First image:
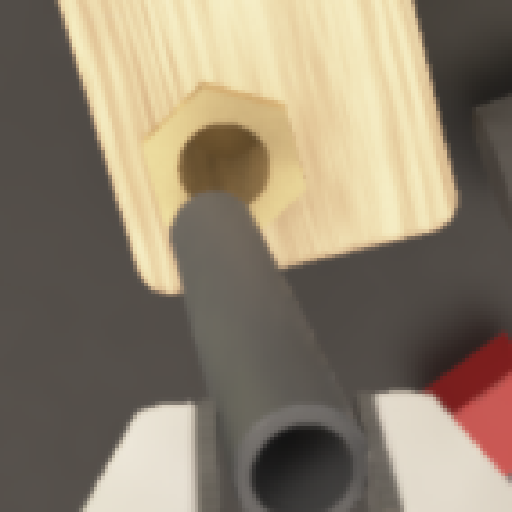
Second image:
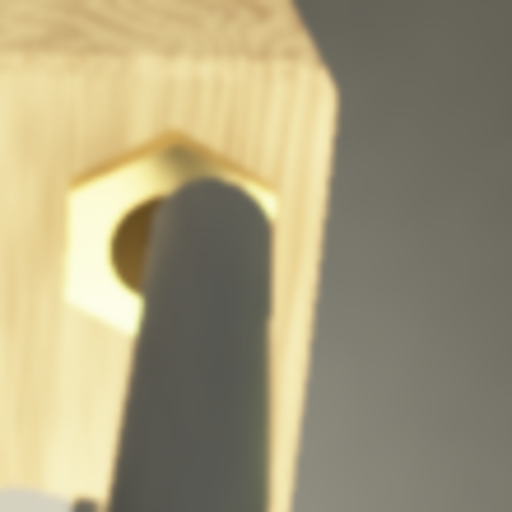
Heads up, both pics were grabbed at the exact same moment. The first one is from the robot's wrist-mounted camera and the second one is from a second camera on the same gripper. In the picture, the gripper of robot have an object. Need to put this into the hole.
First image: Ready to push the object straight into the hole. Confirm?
No. Swing the object's rear end 8 degrees to the left and 2 degrees away from the viewer, pivoting on its tip. Shift the object 1.1 mm to the right and 6.5 mm toward the viewer. Then push it straight in.
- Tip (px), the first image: (213, 233)
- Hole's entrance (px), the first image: (224, 167)
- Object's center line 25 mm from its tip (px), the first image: (241, 310)
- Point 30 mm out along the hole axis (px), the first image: (221, 252)
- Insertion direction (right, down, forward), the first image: [-0.02, -0.21, 0.98]
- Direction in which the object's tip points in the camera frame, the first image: [-0.16, -0.17, 0.97]
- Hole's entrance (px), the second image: (170, 249)
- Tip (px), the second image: (212, 232)
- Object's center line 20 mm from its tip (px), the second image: (203, 341)
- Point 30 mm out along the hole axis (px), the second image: (200, 419)
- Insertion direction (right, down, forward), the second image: [-0.07, -0.35, 0.94]
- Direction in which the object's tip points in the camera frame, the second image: [0.08, -0.33, 0.94]
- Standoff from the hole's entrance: 7.8 mm
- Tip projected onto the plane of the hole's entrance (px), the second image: (204, 196)
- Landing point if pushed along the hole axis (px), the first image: (214, 212)
